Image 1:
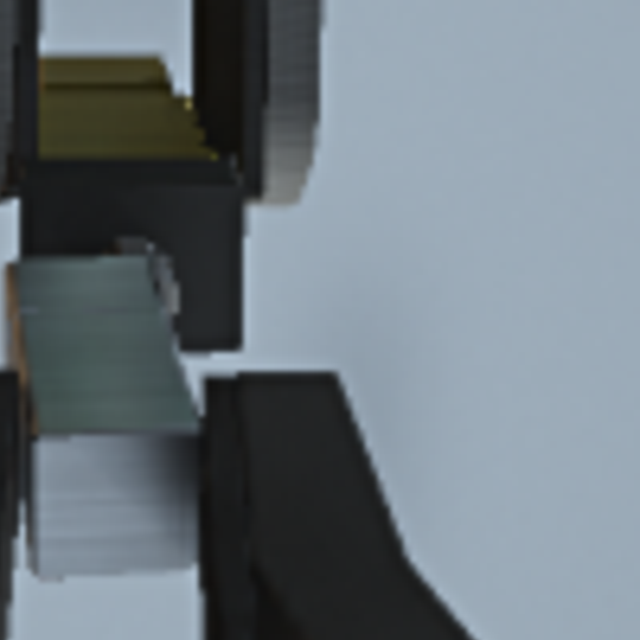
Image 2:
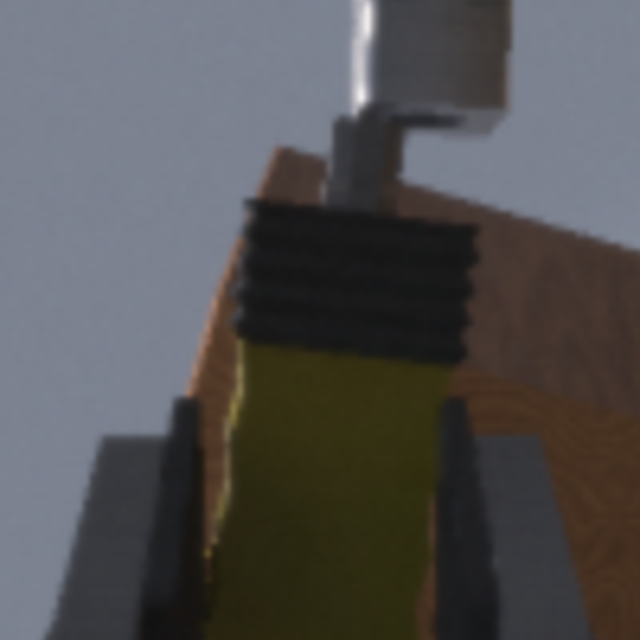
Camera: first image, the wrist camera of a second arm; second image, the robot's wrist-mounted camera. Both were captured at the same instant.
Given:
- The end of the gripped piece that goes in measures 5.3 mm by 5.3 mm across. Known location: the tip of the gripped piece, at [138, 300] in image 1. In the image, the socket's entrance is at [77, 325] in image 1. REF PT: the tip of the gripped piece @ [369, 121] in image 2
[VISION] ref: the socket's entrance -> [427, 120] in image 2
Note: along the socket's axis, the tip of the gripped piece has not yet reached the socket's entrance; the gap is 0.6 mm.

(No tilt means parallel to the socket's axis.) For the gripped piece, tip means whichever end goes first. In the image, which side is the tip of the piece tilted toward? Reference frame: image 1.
Left
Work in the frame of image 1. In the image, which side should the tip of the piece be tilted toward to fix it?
Right
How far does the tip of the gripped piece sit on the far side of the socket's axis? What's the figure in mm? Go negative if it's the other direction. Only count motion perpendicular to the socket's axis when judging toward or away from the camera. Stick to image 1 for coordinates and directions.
0
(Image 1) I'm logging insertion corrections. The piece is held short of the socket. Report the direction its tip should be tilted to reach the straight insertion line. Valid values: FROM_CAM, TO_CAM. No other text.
FROM_CAM
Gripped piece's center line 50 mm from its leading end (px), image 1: [105, 135]
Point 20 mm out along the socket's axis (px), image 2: [417, 389]
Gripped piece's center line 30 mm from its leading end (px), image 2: [321, 526]
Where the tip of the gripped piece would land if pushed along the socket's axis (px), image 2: [370, 113]
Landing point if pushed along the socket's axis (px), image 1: [139, 304]
